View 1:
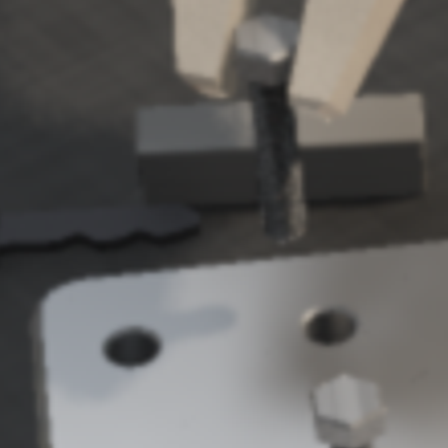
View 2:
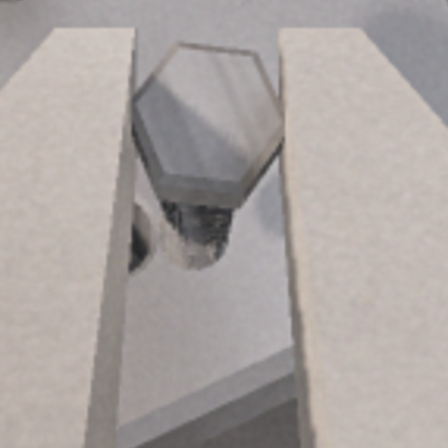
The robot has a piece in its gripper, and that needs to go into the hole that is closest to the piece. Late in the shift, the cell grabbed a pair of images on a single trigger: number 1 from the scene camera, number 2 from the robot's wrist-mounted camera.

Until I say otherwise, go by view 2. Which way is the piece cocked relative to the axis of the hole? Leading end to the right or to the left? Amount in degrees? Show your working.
Leading end at [193, 234]
30 mm back along its center line: [206, 130]
If it were straight, that would be at [211, 119]
The difference has a component of 5.2 px to the left
At about 15.04 px/mm, that's 5.2 / 15.04 = 0.3 mm
Its top leans asin(0.3 / 30) = 1° that way, so its leading end points to the right
Answer: 1 degree right

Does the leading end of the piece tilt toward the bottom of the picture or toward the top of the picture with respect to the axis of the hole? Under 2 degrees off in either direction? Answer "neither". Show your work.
Leading end at [193, 234]
30 mm back along its center line: [206, 130]
If it were straight, that would be at [211, 119]
The difference has a component of 10.4 px toward the bottom of the picture
At about 14.9 px/mm, that's 10.4 / 14.9 = 0.7 mm
Its top leans asin(0.7 / 30) = 1° that way, so its leading end points toward the top of the picture
Answer: neither

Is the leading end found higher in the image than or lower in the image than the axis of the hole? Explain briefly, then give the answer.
Leading end at [193, 234], hole at [113, 234]
Gap along the axis ≈ 13.8 mm
Pushed straight in, it lands at [186, 273]
Its miss has a component of 38.5 px toward the bottom of the picture
Scale that way ≈ 11.34 px/mm
Offset = 38.5 / 11.34 = 3.4 mm
Answer: Lower
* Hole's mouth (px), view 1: [329, 324]
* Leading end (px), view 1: [283, 228]
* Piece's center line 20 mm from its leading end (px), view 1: [274, 116]
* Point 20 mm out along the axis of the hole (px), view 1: [319, 218]
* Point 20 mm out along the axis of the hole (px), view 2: [112, 171]
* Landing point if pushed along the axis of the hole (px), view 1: [291, 301]
